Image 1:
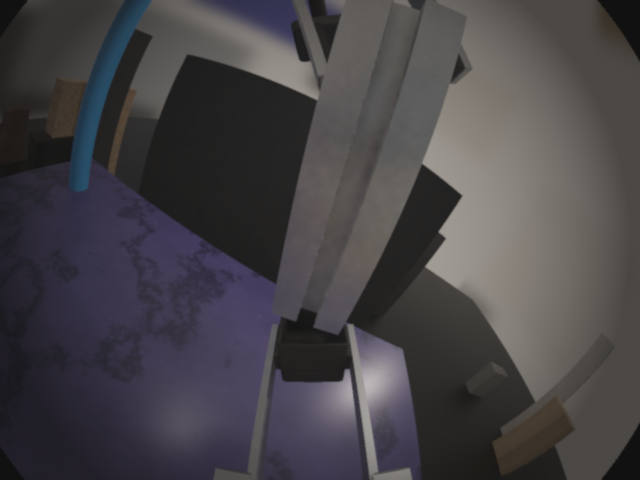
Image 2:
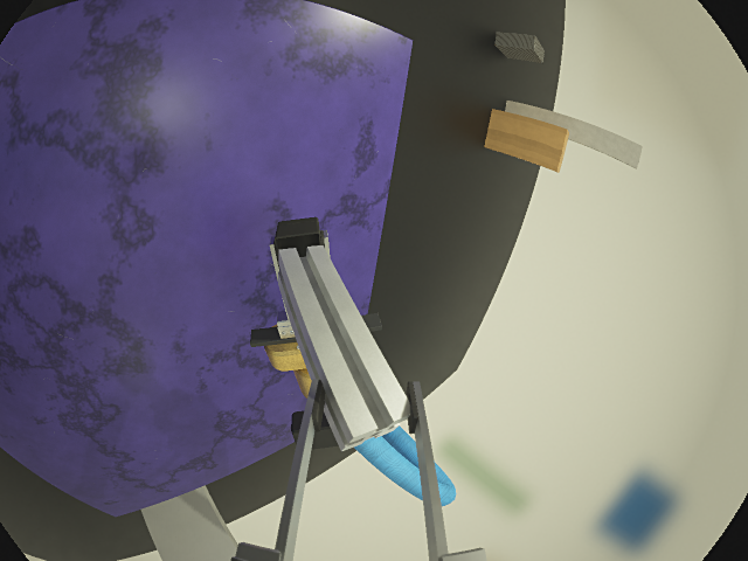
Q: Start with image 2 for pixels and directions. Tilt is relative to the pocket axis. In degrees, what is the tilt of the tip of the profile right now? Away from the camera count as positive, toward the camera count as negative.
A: -11°

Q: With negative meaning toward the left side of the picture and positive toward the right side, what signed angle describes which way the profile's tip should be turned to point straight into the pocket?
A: +15°

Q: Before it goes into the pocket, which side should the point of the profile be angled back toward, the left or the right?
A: It should be angled back toward the right.

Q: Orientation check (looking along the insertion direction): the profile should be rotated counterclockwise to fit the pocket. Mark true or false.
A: True

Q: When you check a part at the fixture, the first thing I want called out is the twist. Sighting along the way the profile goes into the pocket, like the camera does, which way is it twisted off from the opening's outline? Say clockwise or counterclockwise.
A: clockwise

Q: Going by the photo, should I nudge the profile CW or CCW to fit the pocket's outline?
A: Nudge it 11° CCW.

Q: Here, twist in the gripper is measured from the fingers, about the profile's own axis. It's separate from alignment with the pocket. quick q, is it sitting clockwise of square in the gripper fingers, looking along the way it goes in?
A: yes

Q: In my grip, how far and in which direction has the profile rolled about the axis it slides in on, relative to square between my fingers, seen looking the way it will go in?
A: 15° clockwise
